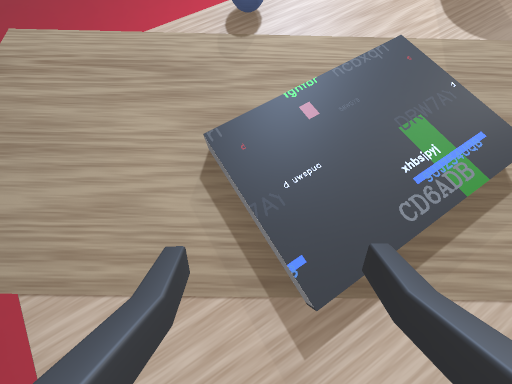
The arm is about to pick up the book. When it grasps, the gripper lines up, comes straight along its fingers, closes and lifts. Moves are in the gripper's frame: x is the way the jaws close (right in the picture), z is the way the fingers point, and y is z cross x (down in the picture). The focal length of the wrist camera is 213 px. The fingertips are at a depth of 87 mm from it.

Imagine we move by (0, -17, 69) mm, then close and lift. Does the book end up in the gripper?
No

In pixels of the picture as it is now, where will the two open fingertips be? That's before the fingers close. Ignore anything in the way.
(211, 166) and (320, 165)

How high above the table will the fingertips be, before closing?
21 mm

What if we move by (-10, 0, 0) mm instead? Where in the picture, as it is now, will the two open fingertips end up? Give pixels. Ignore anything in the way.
(162, 261) and (340, 258)

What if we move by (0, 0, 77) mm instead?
(216, 184) and (314, 183)

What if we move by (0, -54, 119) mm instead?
(218, 102) and (309, 102)

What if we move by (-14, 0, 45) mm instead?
(184, 206) and (306, 205)

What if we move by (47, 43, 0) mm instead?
(294, 324) and (438, 321)

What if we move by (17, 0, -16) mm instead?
(226, 293) and (436, 290)

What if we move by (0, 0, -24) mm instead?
(167, 316) and (401, 312)

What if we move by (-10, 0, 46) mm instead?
(190, 206) and (311, 205)
